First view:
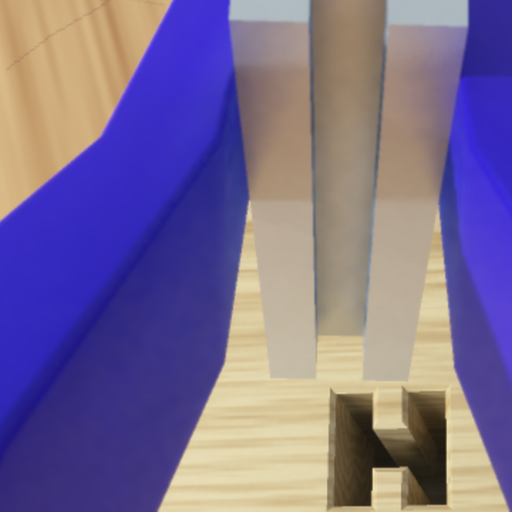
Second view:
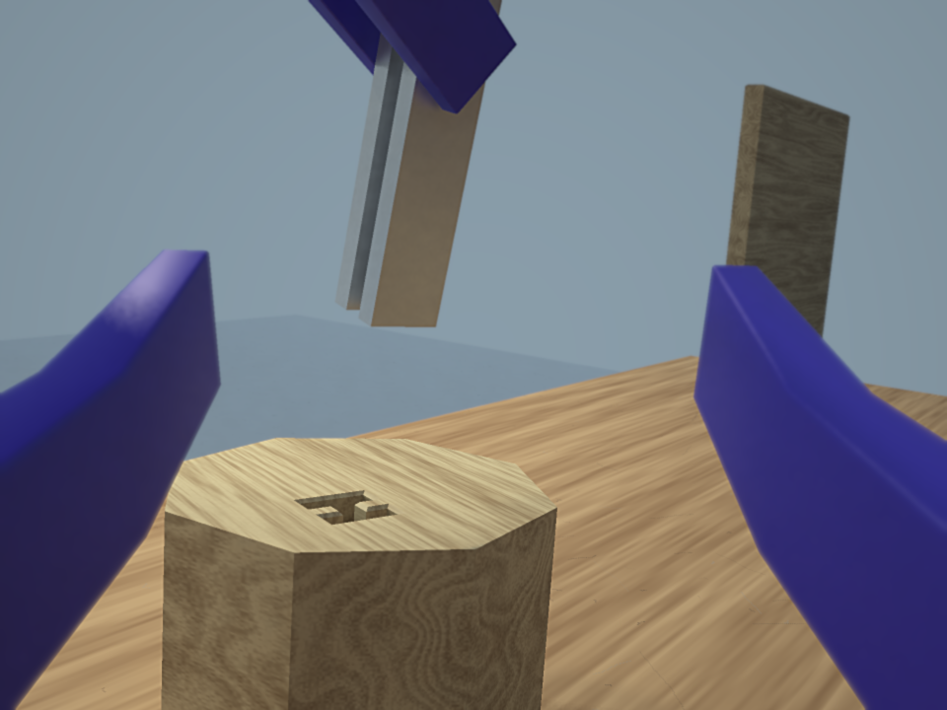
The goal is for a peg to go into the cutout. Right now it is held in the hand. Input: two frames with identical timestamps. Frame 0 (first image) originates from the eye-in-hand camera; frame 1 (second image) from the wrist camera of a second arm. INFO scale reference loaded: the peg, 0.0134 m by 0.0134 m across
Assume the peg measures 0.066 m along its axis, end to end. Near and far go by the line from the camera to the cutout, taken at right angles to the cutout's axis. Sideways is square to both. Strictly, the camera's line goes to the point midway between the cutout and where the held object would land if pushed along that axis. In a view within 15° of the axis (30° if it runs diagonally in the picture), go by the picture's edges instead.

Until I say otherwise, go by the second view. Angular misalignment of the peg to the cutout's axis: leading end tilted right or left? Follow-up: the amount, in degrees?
Left, 7 deg

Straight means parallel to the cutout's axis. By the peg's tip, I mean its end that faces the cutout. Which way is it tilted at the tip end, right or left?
left

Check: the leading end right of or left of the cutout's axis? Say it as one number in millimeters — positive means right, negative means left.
+4.7

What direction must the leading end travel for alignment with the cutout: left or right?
Left

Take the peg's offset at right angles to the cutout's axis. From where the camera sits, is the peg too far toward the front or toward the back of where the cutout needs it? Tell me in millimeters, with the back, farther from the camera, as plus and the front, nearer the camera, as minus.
+2.3 mm

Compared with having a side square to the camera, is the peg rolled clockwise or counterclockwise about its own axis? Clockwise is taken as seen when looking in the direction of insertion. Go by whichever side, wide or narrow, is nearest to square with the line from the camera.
Counterclockwise

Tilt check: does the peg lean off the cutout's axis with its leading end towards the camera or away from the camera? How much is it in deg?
Away, 8 deg
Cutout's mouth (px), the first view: (389, 446)
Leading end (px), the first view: (341, 314)
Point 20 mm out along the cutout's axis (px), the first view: (361, 404)
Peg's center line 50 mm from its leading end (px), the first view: (347, 62)
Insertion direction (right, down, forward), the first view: [0.16, 0.44, 0.88]
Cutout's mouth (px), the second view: (349, 506)
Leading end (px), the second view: (385, 314)
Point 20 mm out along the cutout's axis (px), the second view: (354, 398)
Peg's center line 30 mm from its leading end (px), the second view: (416, 146)
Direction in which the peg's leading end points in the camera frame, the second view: [-0.20, 0.94, 0.29]
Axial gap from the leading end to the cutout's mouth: 35.0 mm
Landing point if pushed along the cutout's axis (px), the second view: (375, 503)
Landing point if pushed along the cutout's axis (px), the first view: (392, 403)
